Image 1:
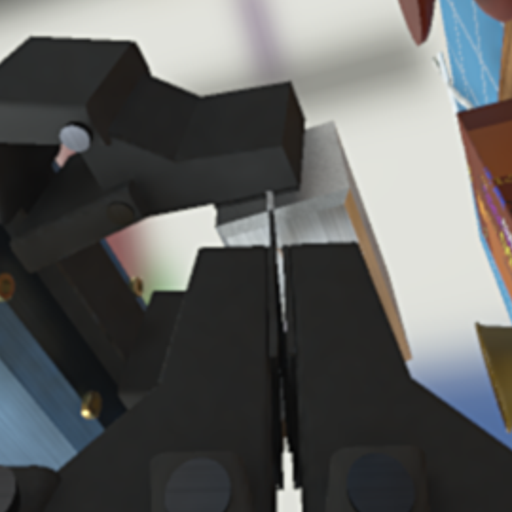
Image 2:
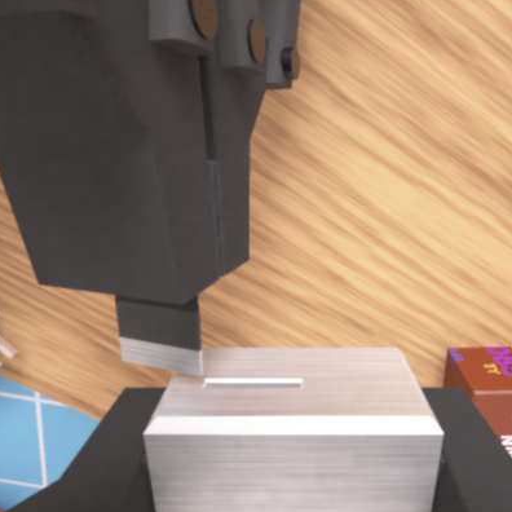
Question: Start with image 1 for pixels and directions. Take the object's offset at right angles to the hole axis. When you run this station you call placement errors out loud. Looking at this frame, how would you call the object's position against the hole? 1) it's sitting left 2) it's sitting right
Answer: 1
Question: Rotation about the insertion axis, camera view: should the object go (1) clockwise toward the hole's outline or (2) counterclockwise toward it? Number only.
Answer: 2
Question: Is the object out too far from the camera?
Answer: No
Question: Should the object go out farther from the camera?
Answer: Yes
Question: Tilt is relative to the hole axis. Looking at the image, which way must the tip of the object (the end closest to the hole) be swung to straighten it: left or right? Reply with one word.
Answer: right
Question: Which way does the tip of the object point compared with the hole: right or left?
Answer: Left
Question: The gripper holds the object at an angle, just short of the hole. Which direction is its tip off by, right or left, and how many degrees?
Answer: Left, 2 degrees
